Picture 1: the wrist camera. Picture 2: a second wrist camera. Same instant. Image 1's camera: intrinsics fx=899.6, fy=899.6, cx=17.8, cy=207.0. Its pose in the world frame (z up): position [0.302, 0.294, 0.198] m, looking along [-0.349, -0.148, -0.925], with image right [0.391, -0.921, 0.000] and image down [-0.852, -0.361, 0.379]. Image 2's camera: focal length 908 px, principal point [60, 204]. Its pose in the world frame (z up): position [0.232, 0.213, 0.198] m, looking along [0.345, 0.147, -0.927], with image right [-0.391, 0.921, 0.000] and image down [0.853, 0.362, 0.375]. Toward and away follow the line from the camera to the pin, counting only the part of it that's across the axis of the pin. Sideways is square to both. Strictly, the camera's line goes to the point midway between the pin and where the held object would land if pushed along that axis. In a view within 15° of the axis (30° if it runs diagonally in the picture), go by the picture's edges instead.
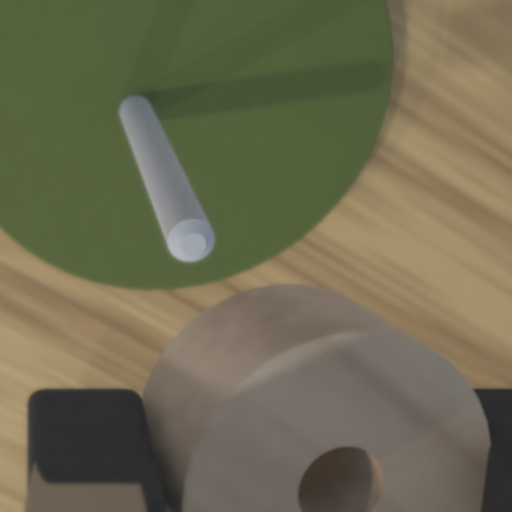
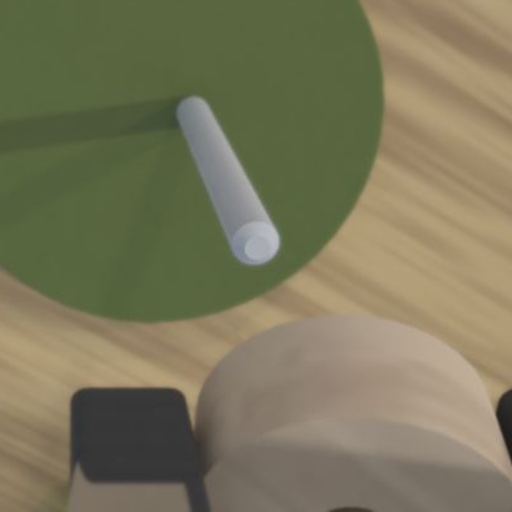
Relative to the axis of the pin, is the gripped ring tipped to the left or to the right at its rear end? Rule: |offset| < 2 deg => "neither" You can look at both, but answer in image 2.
Left

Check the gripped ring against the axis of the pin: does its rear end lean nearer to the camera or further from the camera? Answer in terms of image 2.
Further
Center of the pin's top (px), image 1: [193, 245]
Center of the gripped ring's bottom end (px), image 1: [271, 418]
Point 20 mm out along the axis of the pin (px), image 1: [226, 322]
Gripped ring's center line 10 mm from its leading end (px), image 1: [327, 474]
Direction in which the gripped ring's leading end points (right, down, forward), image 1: [-0.17, -0.22, 0.96]
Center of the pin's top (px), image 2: [257, 248]
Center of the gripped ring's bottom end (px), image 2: [338, 425]
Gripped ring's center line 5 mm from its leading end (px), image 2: [343, 468]
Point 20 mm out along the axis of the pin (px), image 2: [295, 326]
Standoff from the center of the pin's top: 37.4 mm
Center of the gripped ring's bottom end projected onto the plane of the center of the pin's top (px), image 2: [255, 248]
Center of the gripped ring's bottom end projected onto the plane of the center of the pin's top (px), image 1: [195, 244]

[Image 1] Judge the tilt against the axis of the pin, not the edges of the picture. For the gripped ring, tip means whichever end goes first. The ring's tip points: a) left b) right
a

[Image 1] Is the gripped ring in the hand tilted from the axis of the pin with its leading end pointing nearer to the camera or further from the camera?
Further

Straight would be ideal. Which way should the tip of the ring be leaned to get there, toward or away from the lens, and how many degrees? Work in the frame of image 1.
Toward the lens, 5°
